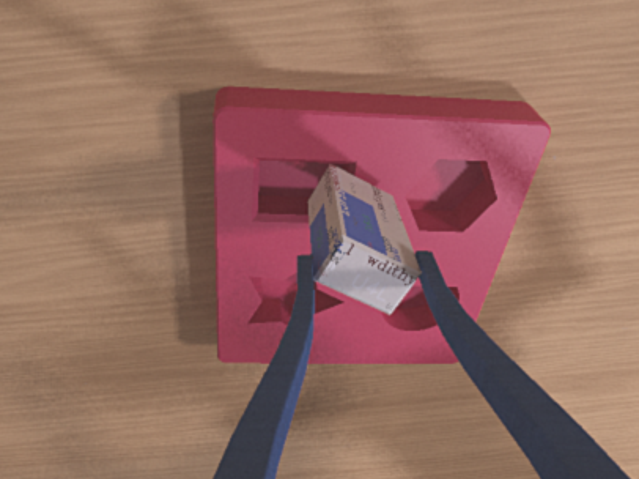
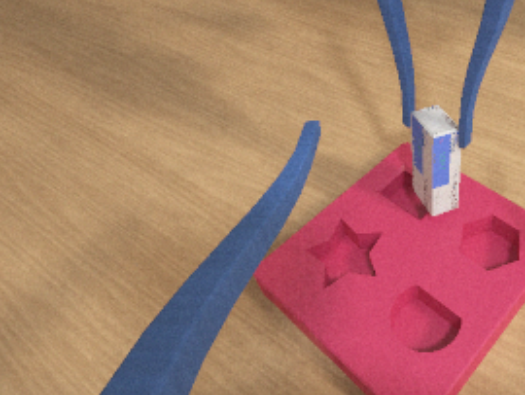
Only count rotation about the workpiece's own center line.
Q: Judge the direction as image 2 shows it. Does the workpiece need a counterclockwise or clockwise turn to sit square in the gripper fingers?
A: counterclockwise
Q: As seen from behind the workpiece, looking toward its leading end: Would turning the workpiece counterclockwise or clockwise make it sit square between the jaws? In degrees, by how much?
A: counterclockwise, 30 degrees
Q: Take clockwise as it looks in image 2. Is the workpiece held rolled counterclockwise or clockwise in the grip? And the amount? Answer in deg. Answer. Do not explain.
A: clockwise, 30 degrees
